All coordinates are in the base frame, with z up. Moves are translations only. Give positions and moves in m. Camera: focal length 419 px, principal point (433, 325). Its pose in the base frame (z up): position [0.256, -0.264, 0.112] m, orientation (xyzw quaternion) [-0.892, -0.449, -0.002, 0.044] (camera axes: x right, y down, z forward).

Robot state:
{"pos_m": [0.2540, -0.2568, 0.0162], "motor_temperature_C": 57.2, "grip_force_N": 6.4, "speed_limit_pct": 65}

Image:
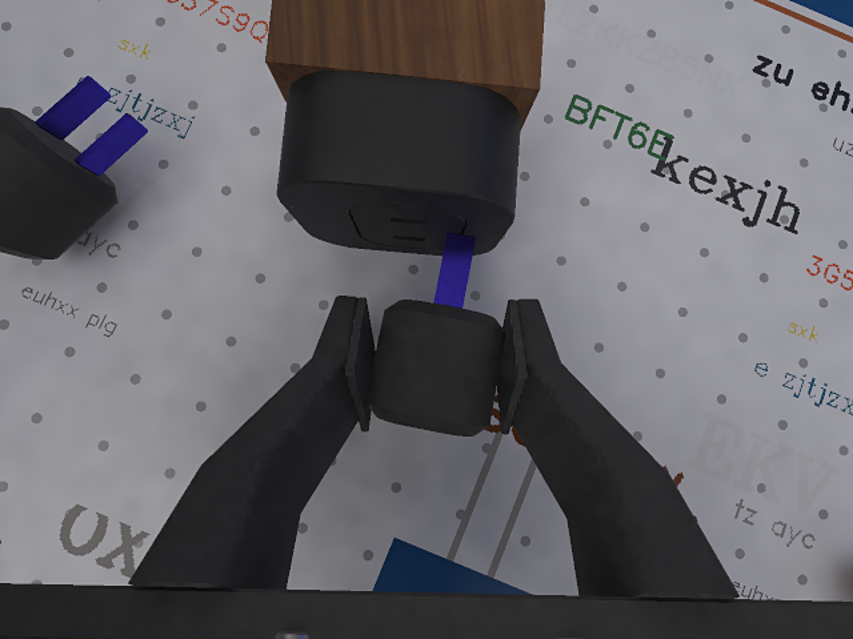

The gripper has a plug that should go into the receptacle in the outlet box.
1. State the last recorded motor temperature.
57.2 C
